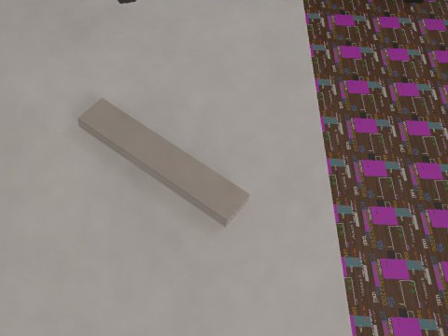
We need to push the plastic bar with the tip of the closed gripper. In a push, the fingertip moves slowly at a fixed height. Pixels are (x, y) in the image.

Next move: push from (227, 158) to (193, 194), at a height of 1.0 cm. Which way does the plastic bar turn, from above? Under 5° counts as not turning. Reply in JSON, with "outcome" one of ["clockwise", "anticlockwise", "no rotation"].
{"outcome": "clockwise"}
